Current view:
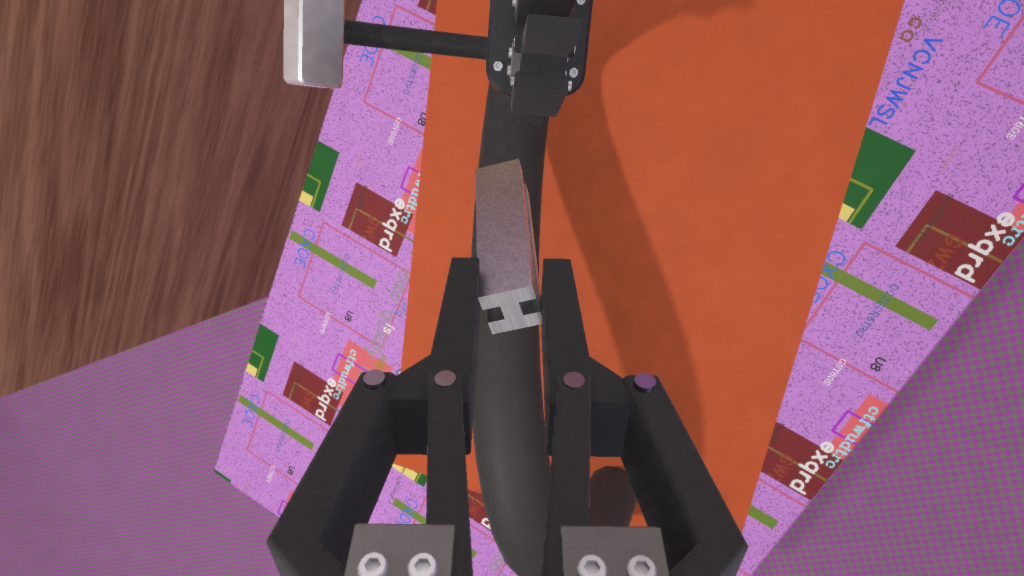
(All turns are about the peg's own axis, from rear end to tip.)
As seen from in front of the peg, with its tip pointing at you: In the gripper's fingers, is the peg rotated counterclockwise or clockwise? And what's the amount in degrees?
15° clockwise
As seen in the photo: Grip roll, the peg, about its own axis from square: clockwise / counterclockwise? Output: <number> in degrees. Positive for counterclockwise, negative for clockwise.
15
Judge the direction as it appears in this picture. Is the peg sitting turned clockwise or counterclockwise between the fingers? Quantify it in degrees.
15° counterclockwise
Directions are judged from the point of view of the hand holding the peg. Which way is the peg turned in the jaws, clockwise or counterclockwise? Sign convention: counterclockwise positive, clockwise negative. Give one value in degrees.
15
